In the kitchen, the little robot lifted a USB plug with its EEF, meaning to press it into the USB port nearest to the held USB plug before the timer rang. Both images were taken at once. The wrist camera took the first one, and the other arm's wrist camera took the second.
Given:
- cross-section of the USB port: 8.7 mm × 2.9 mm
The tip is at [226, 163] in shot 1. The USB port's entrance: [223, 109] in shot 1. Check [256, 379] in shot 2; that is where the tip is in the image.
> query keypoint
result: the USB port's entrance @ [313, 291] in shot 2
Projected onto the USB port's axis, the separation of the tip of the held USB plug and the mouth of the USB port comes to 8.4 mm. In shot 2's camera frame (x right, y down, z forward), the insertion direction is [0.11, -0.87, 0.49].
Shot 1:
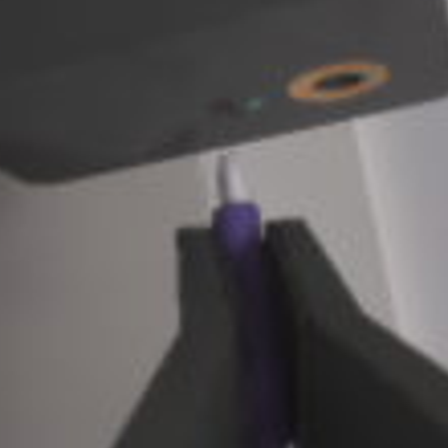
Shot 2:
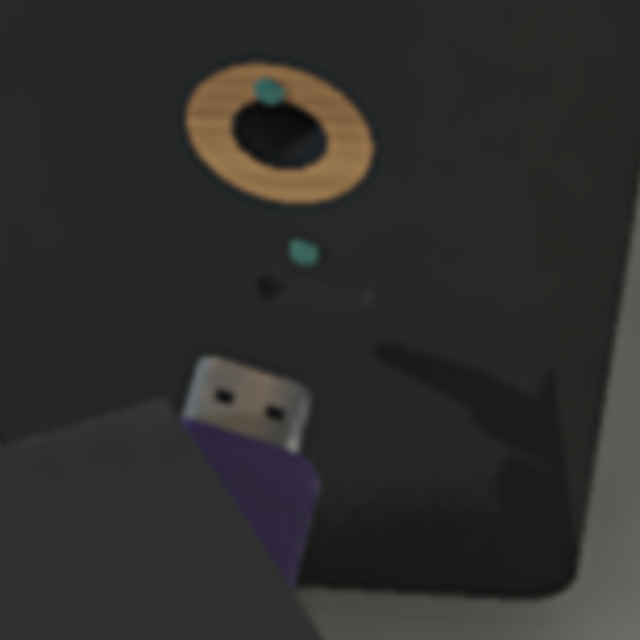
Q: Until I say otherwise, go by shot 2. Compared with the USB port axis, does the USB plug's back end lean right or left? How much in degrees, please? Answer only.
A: Left, 2°

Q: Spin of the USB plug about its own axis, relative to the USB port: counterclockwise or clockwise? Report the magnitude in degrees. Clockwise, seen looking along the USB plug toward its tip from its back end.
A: Clockwise, 21°

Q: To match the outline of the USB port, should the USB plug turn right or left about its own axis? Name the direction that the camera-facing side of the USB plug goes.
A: Left

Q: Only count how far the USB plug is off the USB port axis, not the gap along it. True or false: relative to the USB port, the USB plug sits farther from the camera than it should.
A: True

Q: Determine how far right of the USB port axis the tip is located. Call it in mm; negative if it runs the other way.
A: -2.6

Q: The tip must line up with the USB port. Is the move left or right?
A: Right
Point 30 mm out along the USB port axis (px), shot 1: [257, 330]
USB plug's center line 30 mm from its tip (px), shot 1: [256, 394]
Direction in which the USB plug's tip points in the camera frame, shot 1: [-0.06, -0.94, 0.34]
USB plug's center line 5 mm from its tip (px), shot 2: [241, 434]
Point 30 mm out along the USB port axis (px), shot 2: [238, 627]
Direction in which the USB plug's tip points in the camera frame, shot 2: [0.14, -0.87, 0.48]
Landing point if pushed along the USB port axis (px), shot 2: [277, 289]
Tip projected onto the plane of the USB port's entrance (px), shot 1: [217, 103]

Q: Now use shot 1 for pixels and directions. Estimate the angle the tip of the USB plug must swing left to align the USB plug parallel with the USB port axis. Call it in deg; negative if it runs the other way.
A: 1
